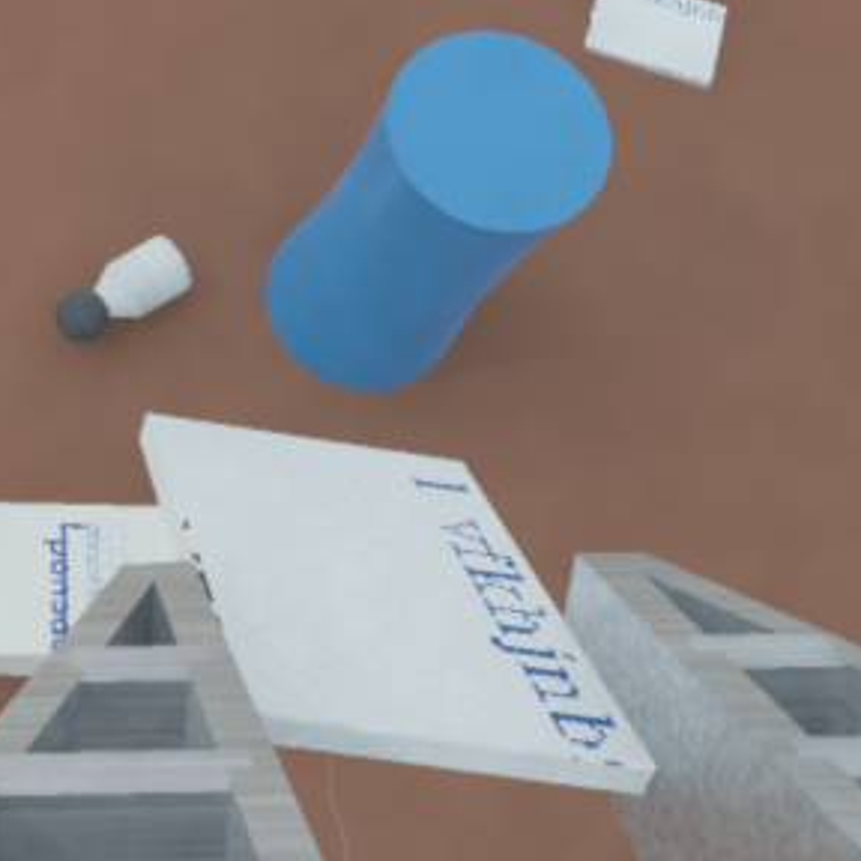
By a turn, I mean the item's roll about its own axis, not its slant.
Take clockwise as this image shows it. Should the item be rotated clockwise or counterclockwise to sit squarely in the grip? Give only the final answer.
Counterclockwise
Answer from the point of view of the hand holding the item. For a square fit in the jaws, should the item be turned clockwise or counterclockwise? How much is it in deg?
Counterclockwise, 11 degrees
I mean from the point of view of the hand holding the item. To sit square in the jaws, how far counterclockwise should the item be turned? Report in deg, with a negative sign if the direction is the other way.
11
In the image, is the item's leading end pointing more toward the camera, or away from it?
Away
